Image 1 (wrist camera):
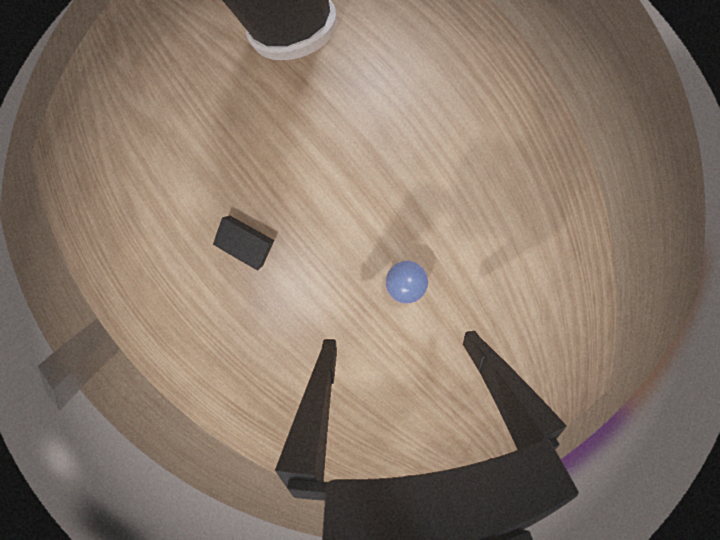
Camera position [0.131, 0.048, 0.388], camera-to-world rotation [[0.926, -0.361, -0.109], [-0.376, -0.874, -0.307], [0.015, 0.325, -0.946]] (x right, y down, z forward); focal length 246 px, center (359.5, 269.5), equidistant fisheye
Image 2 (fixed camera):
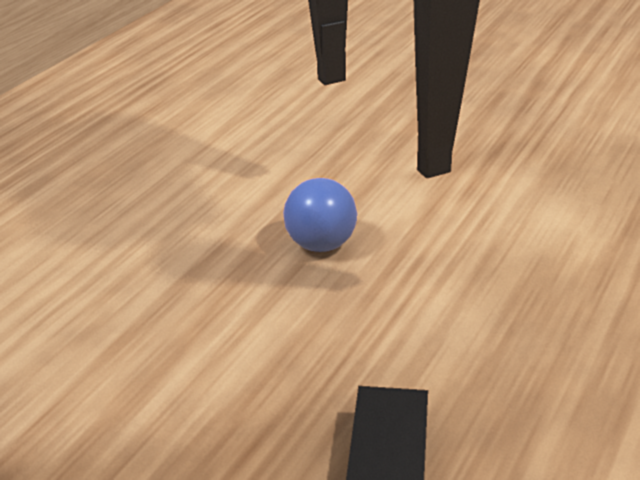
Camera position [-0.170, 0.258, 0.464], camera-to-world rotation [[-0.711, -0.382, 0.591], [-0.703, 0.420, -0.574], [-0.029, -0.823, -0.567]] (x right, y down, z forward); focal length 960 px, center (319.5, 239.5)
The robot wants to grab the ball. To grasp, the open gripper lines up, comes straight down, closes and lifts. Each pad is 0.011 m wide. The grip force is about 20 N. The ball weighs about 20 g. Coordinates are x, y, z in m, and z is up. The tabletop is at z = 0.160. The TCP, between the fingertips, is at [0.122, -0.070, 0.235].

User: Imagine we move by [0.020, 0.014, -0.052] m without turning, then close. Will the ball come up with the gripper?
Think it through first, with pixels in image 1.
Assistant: Open fingertips: [354, 294] and [459, 289]
Their height above the table: 0.023 m
Way in: clear.
The fingers overlap it by 0.017 m from their tips.
Width at the pads: 0.038 m
Once gripped, the pads press on it about 20° from head-on.
Weight: about 20 g
Center of mass: [406, 282], 0.009 m horizontally from the middle of where it's gripped
The pads can hold that.
Answer: Yes

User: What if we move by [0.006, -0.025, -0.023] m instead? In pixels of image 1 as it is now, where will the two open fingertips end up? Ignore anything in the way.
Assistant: [356, 349] and [464, 341]

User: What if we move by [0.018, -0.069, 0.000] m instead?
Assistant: [387, 395] and [488, 381]
